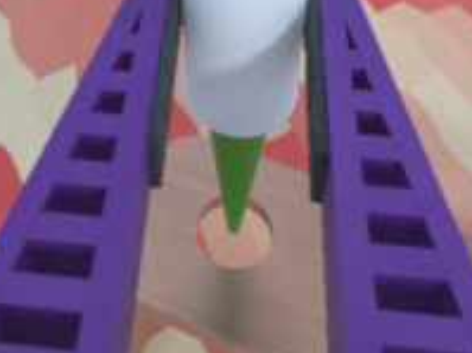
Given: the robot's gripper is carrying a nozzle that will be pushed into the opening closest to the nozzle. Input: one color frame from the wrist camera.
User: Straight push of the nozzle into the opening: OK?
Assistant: Yes. It's lined up and straight, so guide it straight in.
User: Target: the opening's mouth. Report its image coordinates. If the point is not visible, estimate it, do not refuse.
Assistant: (234, 229)
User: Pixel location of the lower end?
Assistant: (233, 228)
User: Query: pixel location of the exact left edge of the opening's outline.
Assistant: (195, 226)
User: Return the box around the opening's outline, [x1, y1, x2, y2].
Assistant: [195, 194, 272, 268]
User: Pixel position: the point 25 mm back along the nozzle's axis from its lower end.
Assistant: (237, 141)
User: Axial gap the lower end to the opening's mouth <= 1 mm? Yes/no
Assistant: Yes
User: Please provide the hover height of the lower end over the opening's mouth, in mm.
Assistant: 0
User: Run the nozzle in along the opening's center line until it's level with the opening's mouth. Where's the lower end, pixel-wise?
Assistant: (233, 228)
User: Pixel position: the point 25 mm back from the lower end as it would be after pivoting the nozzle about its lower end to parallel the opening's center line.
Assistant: (237, 141)
